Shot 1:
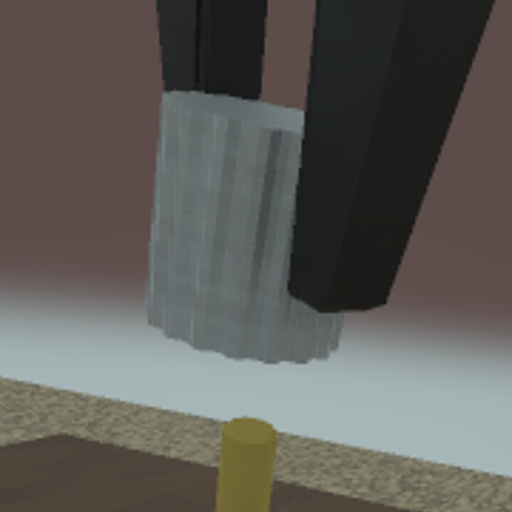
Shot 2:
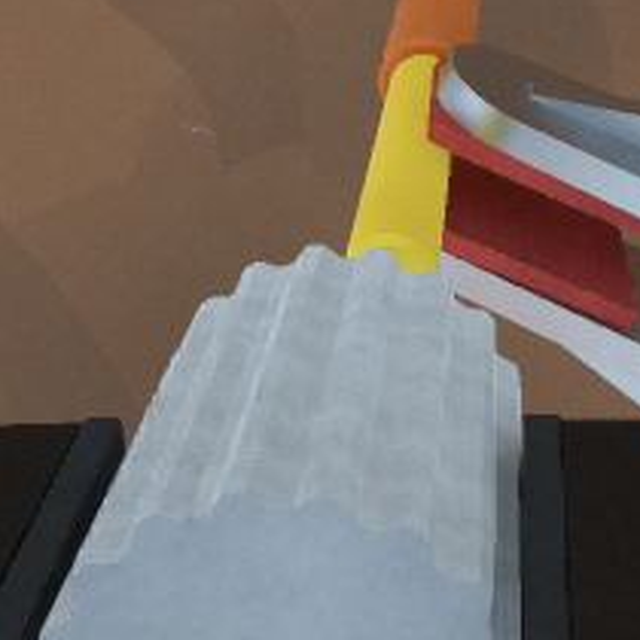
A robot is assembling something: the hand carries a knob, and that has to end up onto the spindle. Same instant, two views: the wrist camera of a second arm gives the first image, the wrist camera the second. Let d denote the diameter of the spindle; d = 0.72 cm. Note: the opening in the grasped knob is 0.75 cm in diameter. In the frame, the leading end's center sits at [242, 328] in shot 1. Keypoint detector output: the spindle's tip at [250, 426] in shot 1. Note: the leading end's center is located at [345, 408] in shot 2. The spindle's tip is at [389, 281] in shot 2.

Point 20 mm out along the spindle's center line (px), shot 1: [268, 258]
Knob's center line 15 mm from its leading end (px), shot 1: [262, 189]
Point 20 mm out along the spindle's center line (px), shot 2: [352, 483]
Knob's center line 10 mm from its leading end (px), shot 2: [320, 521]
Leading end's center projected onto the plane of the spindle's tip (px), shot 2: [367, 300]
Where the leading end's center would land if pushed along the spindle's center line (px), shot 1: [233, 422]

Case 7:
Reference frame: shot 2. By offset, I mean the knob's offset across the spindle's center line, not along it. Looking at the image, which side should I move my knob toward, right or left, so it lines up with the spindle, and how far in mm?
Right, 1 mm

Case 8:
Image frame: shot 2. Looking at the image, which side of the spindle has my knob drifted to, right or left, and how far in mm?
Left, 1 mm

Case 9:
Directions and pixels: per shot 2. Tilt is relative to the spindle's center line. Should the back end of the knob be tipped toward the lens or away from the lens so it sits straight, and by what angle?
Away from the lens, 3.3°

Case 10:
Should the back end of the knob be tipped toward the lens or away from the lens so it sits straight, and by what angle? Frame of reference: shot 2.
Away from the lens, 3.3°

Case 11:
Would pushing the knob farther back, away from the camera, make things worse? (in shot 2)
Yes

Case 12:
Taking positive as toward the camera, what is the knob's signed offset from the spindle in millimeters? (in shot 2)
-2 mm
